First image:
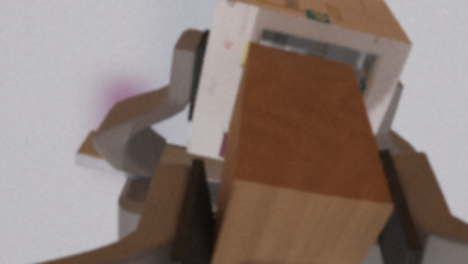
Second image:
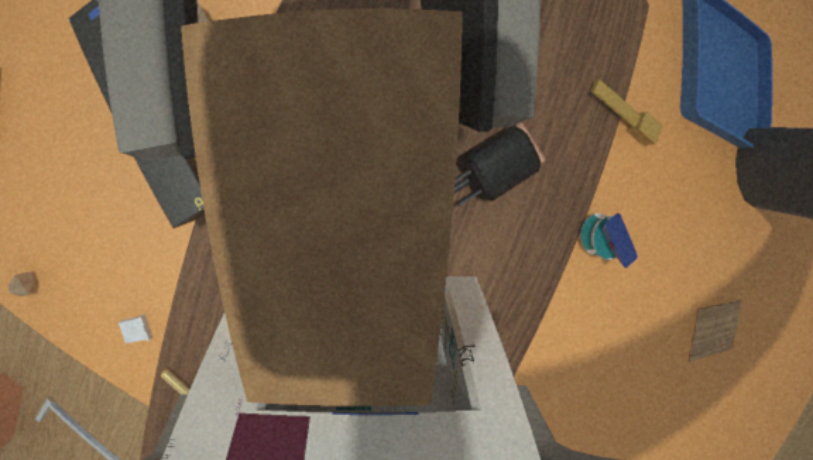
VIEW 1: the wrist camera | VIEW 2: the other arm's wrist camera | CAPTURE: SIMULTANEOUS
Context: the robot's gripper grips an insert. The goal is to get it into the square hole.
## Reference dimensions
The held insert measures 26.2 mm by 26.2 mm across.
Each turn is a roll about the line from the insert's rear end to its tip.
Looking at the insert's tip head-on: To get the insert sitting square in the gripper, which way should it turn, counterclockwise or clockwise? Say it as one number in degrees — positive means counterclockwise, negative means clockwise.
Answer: -17
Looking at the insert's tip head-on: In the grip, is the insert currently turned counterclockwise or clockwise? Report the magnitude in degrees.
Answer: 17° counterclockwise
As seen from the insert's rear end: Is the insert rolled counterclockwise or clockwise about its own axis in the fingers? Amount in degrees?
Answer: 17° clockwise
